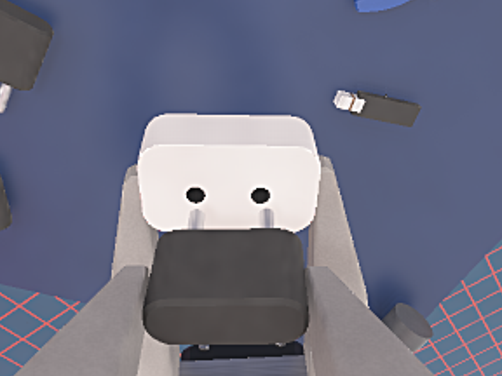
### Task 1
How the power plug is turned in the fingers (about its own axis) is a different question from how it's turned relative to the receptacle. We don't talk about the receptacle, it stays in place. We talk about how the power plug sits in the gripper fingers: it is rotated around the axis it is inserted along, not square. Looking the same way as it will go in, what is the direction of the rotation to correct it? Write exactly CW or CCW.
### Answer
CW
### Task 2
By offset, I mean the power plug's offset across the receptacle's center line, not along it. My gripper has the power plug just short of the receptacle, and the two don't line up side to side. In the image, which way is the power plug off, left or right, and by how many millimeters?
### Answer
Right, 1.0 mm
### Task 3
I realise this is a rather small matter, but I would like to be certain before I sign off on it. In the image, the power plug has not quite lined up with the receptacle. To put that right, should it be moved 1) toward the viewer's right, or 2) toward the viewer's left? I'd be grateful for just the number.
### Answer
2
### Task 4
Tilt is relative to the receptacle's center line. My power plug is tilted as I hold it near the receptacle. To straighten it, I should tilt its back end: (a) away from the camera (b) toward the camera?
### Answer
b
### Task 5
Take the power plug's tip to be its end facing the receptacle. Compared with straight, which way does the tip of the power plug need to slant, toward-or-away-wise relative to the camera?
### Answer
Away from the camera
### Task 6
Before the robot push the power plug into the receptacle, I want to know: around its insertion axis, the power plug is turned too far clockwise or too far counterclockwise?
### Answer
Too far counterclockwise
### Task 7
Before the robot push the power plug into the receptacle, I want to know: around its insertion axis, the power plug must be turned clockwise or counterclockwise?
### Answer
Clockwise
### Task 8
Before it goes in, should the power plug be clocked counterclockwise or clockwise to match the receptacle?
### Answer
clockwise
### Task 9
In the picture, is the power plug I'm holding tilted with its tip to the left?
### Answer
No
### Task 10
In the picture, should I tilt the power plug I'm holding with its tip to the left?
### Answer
Yes
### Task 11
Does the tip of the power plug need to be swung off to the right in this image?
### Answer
No.
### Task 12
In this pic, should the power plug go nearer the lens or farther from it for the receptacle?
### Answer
Farther
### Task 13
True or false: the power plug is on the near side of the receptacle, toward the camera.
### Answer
True
